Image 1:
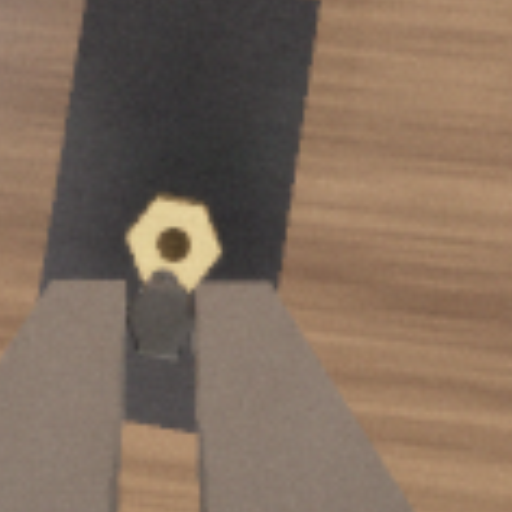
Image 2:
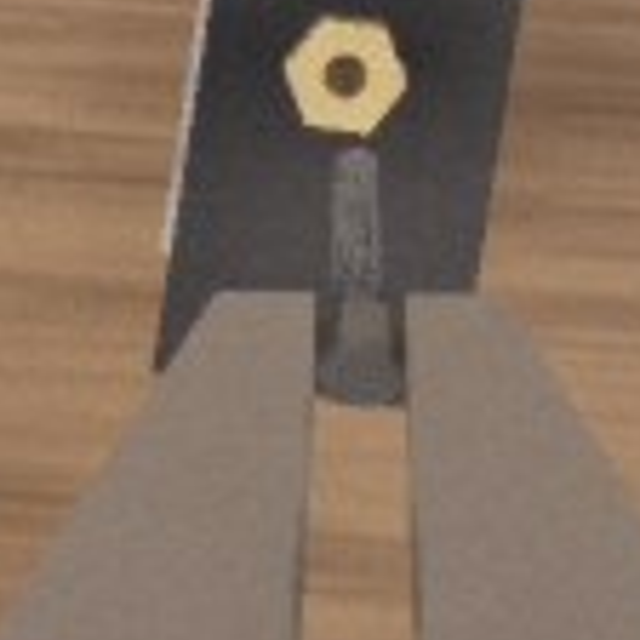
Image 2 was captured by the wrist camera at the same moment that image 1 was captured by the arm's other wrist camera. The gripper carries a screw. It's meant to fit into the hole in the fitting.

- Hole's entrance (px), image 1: (173, 244)
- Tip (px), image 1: (163, 287)
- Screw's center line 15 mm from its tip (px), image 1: (161, 317)
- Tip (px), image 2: (357, 165)
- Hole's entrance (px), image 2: (345, 76)
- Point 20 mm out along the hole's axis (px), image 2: (350, 207)
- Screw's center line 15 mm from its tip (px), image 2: (358, 346)
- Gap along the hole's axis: 12.1 mm
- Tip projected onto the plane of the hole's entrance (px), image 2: (354, 91)
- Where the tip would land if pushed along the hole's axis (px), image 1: (167, 233)

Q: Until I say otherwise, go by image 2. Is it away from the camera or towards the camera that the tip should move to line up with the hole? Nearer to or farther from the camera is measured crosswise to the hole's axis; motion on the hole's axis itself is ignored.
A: Towards

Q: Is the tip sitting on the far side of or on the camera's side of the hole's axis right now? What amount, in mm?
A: Far side, 1.1 mm

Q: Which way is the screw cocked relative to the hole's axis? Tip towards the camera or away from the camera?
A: Towards
